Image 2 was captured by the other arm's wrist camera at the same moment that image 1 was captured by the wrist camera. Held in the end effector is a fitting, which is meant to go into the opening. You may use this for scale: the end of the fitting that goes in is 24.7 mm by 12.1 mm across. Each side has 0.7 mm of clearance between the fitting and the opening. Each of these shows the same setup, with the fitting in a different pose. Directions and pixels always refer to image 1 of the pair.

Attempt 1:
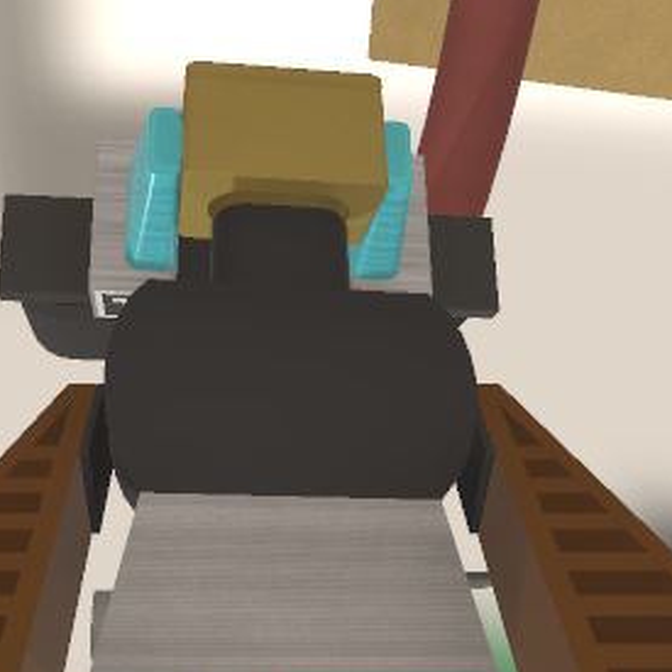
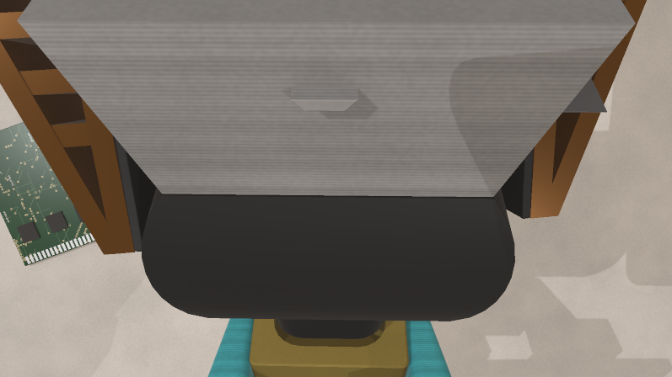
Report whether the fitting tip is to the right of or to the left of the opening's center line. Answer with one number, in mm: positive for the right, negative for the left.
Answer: +0.1
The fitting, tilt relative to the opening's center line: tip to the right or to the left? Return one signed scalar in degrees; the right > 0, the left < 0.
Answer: 0
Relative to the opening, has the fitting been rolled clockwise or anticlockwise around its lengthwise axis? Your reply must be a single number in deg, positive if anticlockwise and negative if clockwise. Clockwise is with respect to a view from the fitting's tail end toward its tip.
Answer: 0
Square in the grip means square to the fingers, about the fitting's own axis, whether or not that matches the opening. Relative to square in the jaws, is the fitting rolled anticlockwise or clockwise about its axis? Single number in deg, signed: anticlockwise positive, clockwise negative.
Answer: -7
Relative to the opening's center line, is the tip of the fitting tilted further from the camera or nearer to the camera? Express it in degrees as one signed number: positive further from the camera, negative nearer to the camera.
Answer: 0

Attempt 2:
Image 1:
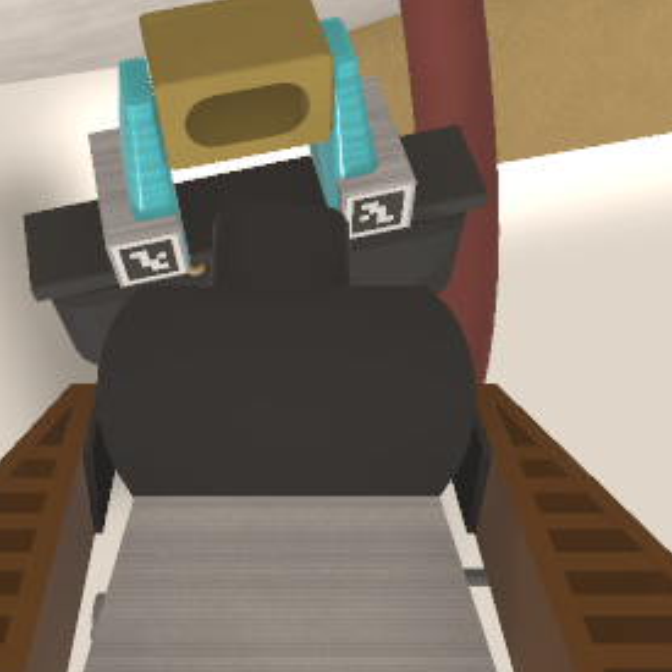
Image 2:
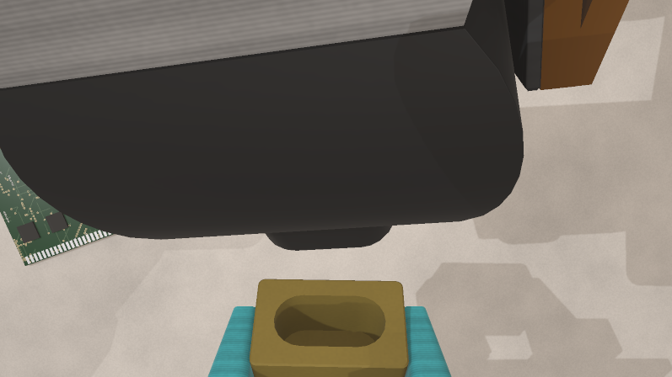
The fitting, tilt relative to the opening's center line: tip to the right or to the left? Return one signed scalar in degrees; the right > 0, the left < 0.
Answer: +14
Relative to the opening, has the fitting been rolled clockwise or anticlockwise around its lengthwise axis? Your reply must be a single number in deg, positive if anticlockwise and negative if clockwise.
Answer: -2
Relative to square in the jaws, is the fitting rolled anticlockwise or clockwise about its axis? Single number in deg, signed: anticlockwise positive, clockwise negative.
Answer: 0
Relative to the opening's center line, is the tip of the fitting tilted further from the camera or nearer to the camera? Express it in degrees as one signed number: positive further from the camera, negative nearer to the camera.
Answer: -10

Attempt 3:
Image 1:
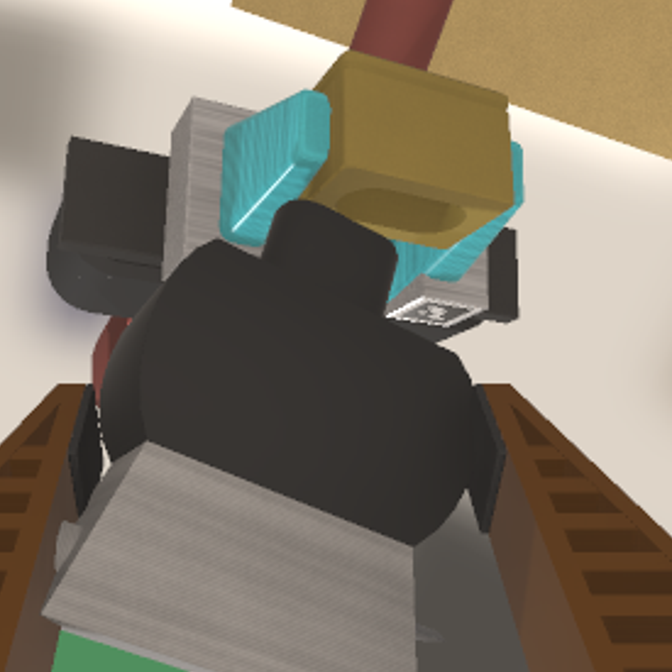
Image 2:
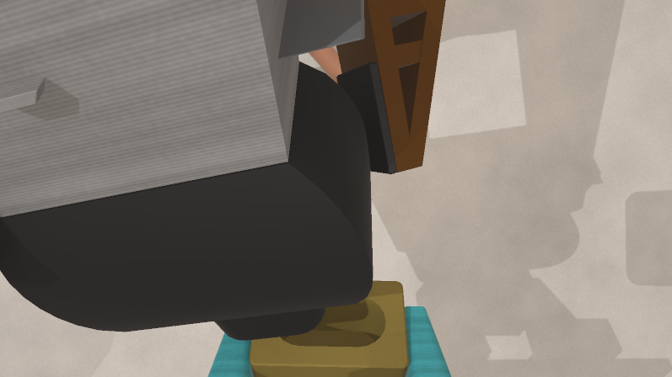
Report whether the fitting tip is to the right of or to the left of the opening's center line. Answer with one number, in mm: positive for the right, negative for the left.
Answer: -11.6
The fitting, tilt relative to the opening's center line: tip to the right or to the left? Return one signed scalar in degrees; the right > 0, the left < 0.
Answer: +14
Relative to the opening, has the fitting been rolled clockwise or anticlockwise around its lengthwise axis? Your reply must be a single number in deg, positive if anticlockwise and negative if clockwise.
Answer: -1
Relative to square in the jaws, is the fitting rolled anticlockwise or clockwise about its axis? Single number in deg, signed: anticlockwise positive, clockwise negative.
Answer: -24
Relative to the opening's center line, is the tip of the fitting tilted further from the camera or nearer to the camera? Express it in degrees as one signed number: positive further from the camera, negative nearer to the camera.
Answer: +9

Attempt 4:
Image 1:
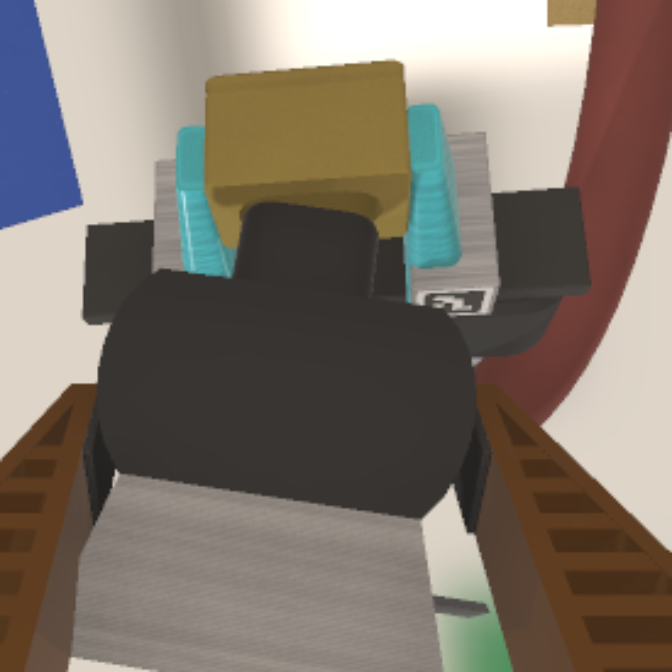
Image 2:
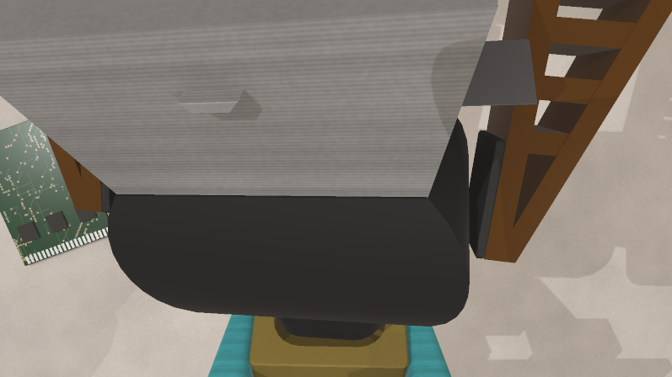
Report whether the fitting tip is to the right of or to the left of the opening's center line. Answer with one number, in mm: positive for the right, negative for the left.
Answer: +0.1
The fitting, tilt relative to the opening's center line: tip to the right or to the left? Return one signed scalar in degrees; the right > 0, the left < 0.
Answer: +9
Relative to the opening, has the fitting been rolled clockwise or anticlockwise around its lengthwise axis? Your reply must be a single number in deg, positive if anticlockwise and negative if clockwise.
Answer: -8
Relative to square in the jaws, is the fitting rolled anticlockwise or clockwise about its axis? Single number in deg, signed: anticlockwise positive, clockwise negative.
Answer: 0
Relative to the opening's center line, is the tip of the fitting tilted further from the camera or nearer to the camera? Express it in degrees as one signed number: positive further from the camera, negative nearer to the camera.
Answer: 0

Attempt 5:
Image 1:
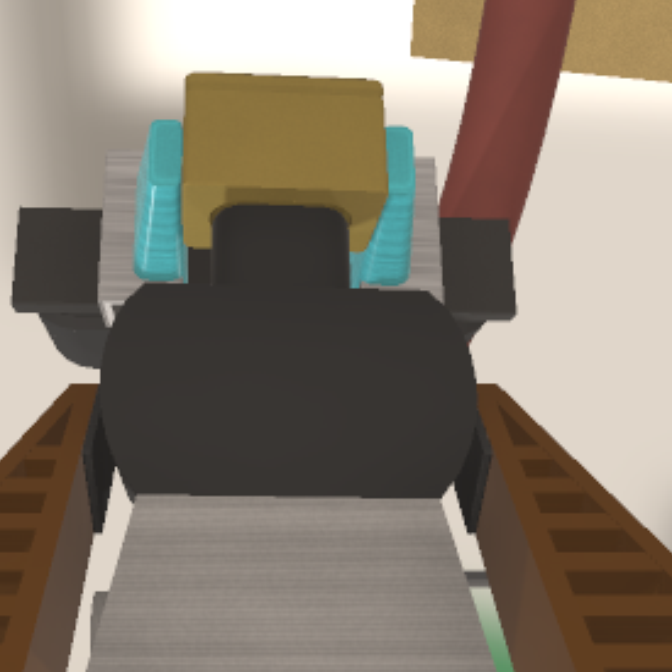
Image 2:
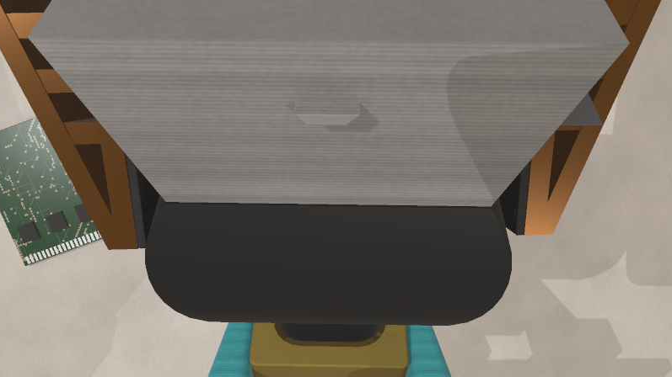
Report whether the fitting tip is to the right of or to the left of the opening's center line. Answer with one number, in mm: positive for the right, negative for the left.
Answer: -0.1
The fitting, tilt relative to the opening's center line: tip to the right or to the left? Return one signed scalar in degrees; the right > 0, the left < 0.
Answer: 0
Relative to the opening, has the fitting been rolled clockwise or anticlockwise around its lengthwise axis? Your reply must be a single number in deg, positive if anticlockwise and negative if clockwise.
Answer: 0
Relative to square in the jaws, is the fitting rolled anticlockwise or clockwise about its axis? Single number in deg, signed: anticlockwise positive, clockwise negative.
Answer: -4
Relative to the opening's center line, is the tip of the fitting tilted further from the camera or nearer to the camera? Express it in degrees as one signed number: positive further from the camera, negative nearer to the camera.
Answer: 0

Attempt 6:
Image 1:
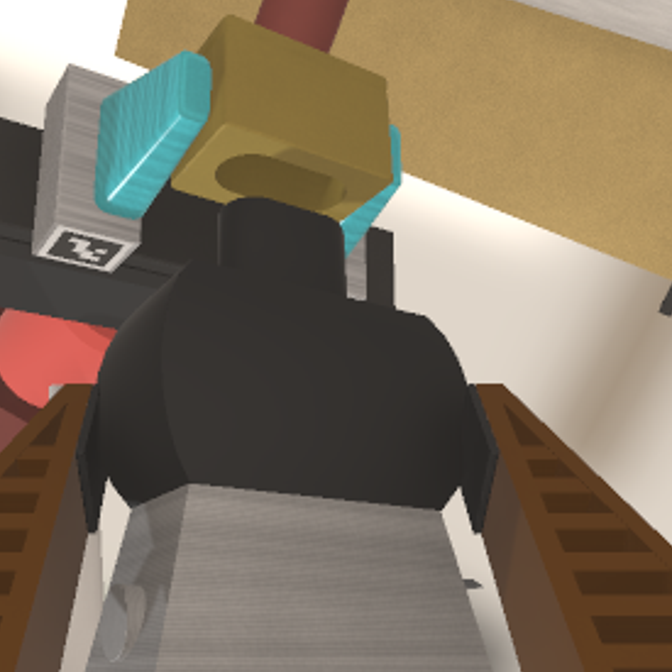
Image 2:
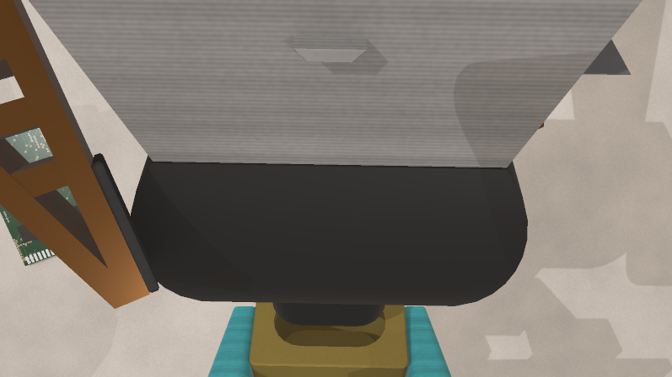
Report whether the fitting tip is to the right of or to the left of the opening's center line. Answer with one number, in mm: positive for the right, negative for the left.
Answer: -0.1
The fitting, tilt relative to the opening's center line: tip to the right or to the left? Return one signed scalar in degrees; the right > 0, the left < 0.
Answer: 0
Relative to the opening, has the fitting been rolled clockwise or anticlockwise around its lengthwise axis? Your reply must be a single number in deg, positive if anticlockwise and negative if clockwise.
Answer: 0
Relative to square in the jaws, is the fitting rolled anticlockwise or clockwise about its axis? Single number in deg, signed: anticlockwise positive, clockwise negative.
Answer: -30
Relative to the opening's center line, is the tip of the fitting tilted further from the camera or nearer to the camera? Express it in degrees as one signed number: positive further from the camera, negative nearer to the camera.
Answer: 0
